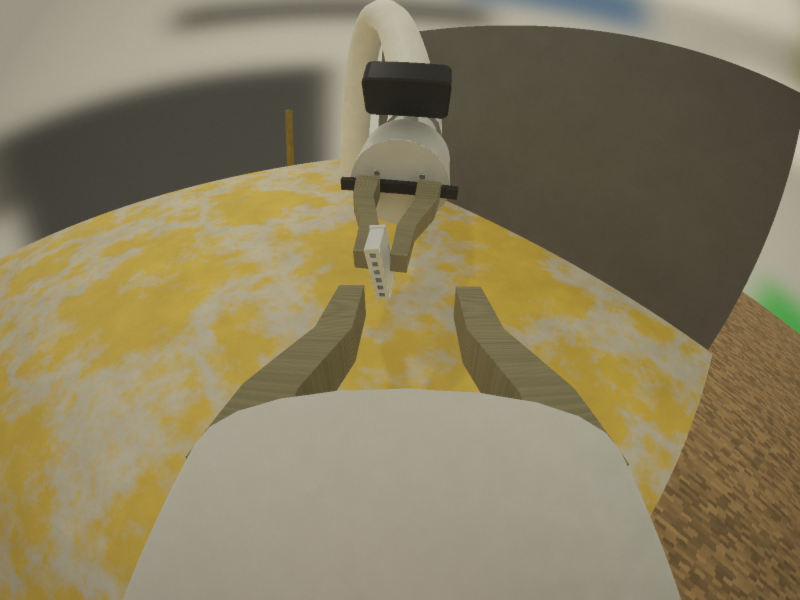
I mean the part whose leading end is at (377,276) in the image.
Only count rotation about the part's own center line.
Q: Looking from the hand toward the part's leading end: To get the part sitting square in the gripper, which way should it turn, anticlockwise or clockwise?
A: Anticlockwise
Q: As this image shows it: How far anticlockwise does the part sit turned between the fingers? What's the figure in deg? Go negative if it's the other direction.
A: 9
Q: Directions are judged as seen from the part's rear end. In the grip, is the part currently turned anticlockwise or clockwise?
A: Clockwise
